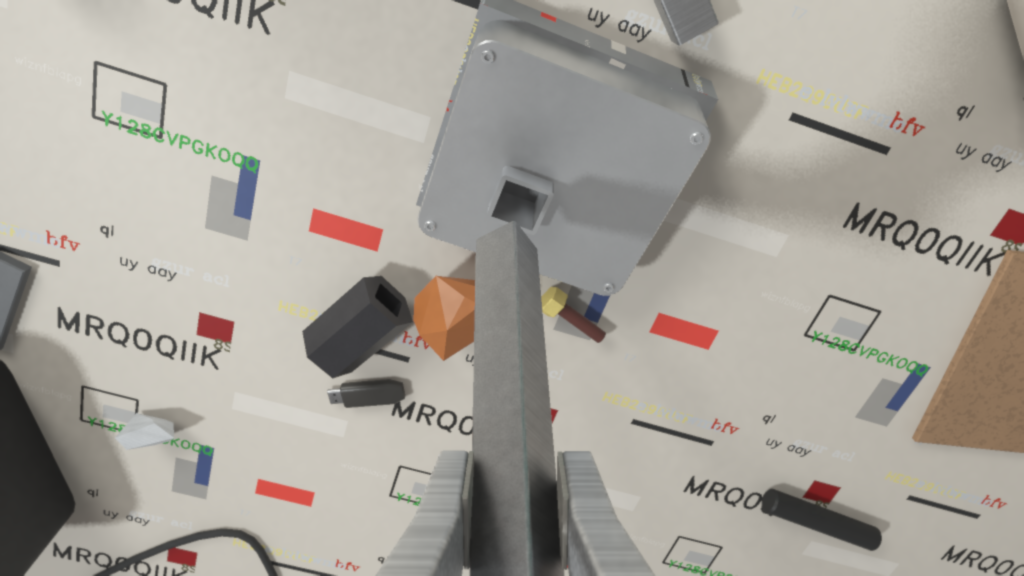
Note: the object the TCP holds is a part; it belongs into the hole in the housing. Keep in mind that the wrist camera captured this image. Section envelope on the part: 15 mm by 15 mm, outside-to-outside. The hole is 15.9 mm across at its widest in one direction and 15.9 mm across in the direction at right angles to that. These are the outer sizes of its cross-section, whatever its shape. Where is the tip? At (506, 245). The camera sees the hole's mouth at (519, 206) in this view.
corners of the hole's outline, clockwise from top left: (506, 179), (548, 195), (532, 230), (491, 216)
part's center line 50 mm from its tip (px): (510, 365)
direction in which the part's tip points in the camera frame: [-0.03, -0.69, 0.72]
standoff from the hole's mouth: 26.6 mm
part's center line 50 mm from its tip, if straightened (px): (491, 351)
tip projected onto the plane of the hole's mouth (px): (512, 203)
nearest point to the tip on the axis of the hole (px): (514, 248)

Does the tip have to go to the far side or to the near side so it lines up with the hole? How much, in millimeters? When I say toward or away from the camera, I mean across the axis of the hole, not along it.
far side, 0.6 mm

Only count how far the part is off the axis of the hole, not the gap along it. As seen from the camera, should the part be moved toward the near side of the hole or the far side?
far

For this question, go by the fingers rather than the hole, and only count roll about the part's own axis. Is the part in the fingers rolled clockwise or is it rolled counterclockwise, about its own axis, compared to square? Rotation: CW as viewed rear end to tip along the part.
counterclockwise

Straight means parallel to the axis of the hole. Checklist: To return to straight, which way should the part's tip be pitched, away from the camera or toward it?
The tip should be pitched 6° away from the camera.

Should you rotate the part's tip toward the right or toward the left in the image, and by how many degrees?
Toward the right, 6°

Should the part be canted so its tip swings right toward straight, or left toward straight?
Right

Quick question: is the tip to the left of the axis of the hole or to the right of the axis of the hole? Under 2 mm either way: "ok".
left

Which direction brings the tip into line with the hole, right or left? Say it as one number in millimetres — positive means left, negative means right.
-2.4

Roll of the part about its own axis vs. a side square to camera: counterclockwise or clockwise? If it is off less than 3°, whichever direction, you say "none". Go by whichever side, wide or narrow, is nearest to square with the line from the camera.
counterclockwise
